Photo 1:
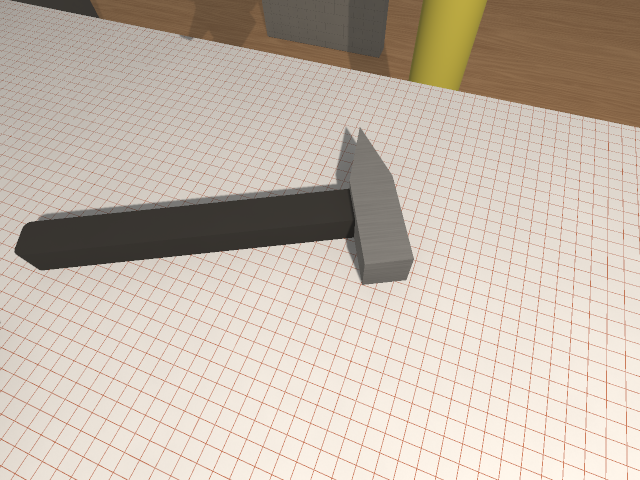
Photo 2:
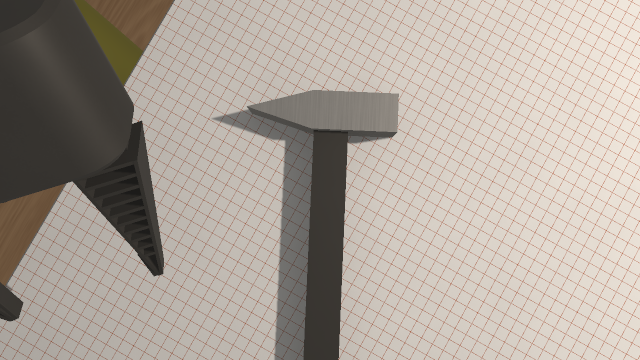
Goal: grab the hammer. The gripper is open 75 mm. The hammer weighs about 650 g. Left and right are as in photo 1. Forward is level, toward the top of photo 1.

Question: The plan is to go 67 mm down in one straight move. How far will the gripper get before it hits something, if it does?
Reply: All the way
